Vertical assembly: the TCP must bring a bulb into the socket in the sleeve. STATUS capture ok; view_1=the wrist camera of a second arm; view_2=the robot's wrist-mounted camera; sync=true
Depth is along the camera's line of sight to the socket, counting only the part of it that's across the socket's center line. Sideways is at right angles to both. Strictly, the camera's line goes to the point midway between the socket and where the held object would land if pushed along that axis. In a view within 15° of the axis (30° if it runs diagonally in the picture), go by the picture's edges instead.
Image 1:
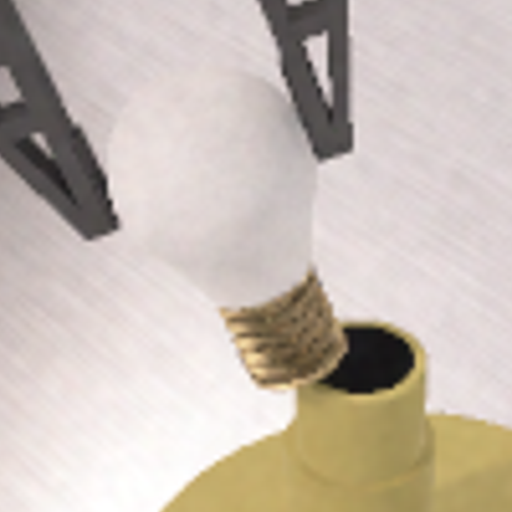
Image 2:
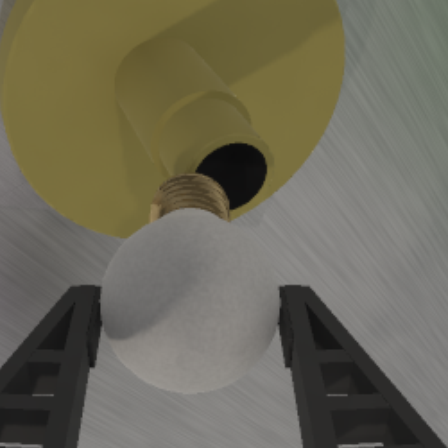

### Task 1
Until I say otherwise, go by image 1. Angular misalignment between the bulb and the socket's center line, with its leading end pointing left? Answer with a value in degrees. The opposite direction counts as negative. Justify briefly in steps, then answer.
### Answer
Leading end at (299, 361)
50 mm back along its center line: (176, 90)
If it were straight, that would be at (292, 89)
The difference has a component of 118.8 px left
At about 7.05 px/mm, that's 118.8 / 7.05 = 16.9 mm
Its back end leans asin(16.9 / 50) = 20° that way, so its leading end points right
Final answer: -20
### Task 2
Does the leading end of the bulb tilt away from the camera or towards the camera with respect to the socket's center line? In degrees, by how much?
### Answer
6° towards
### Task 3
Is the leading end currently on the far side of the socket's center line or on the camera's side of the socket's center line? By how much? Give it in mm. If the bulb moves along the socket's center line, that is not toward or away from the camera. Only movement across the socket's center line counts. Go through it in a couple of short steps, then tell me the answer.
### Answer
Image 1: leading end at (299, 361), socket at (361, 358)
Image 2: leading end at (190, 205), socket at (230, 178)
Let g be the gap along the axis, d the offset away from image 1's camera, and s the offset to the right in image 1
s ≈ -10.1 mm
In image 1 it looks -0.5 mm out along the axis: 0.77 g + 0.64 d + 0.02 s = -0.5
In image 2 it looks -0.3 mm out along the axis: 0.64 g - 0.62 d + 0.45 s = -0.3
Solving: g = 2.9 mm, d = -3.9 mm
Final answer: 3.9 mm to the camera's side
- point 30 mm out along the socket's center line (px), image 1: (362, 207)
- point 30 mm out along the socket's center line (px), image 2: (288, 259)
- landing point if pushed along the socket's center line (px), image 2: (185, 198)
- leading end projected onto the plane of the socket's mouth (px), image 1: (299, 374)
